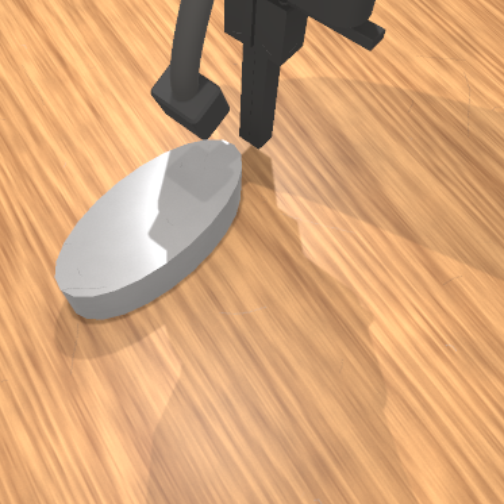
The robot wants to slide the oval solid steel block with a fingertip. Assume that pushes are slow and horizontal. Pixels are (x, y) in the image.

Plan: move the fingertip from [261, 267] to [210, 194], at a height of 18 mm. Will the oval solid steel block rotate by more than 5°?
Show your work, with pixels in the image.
In the image, it goes mostly up.
The center of mass is at [156, 227].
The push's line passes right of the center of mass.
Pushing up, right of the center of mass, turns it counterclockwise.
Answer: Yes
